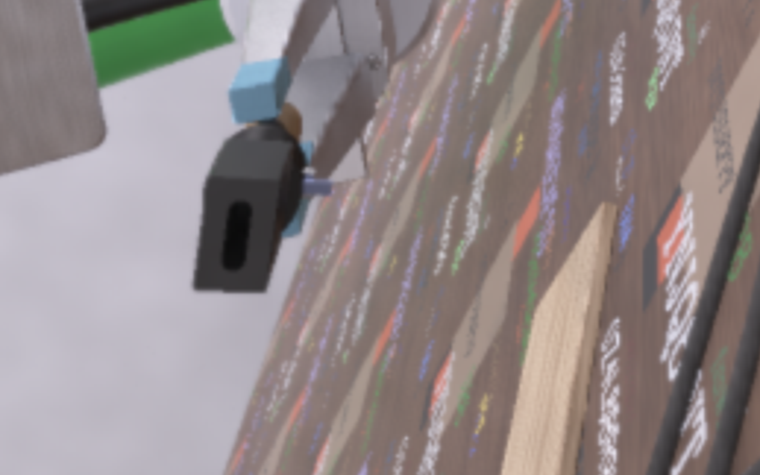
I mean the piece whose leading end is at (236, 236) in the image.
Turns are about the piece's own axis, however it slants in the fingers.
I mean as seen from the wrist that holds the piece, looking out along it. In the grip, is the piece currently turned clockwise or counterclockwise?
Counterclockwise
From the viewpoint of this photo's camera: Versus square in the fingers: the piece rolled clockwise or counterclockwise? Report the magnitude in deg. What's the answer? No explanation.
Clockwise, 16°
